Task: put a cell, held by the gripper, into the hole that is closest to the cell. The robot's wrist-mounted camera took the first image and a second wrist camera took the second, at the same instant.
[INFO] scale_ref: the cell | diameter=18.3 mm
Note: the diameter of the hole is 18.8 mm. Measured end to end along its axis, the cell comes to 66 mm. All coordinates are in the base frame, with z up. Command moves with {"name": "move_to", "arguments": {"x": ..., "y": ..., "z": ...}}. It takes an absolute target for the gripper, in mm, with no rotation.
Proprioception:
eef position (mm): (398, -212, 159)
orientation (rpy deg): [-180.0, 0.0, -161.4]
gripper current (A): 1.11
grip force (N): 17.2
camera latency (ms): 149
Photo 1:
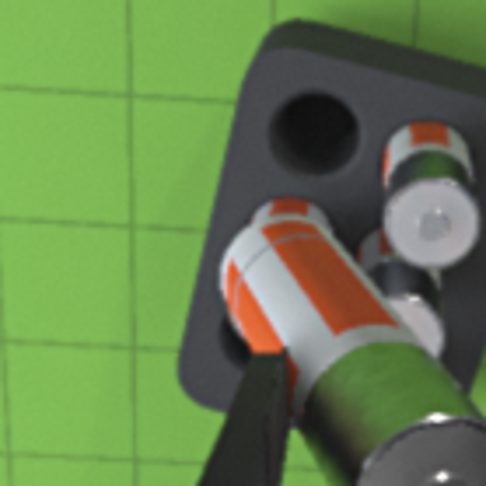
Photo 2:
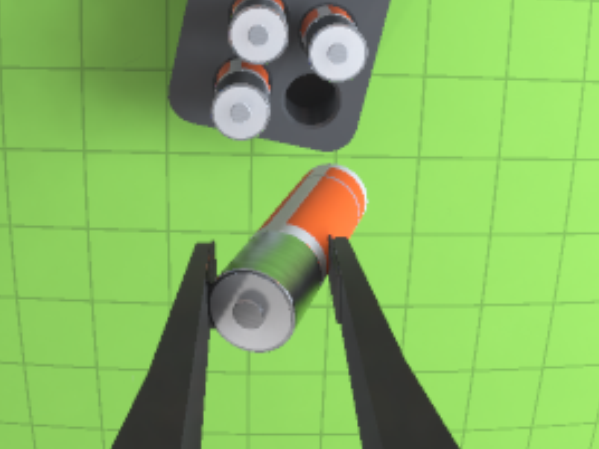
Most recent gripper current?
1.11 A

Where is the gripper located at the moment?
(398, -212, 159)
